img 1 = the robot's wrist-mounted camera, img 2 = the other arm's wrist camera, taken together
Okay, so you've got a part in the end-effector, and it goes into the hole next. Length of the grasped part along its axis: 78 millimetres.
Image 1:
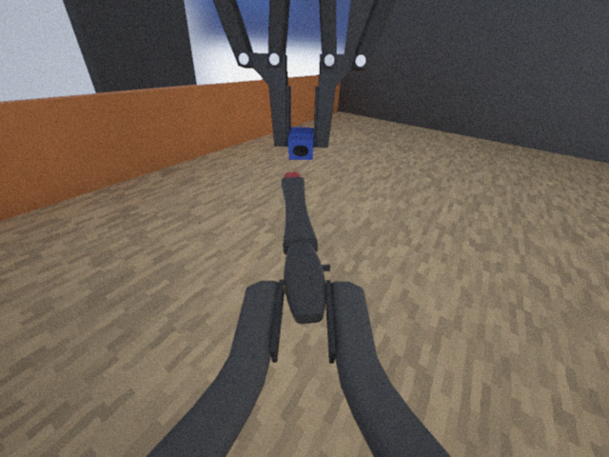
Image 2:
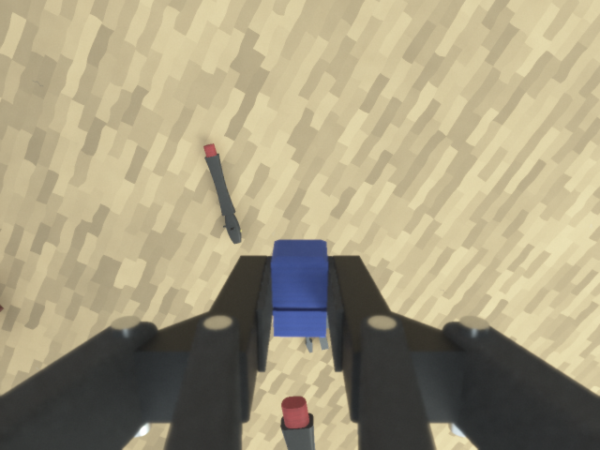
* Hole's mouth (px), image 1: (300, 150)
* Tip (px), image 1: (292, 176)
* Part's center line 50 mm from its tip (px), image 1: (299, 241)
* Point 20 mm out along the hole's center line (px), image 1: (298, 167)
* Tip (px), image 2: (293, 402)
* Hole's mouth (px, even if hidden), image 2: (300, 324)
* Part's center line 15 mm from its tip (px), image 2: (300, 438)
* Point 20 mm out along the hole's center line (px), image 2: (300, 377)
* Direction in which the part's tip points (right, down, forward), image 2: [-0.13, -0.92, -0.37]
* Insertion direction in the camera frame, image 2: [0.00, -0.89, -0.46]
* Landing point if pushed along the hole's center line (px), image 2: (292, 324)
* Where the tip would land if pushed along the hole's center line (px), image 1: (296, 150)
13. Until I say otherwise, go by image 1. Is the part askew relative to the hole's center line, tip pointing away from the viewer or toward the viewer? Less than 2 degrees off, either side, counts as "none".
Away
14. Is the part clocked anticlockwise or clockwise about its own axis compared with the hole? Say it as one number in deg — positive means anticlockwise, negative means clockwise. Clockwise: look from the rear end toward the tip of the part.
0
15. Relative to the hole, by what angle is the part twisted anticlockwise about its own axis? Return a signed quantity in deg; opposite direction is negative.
0
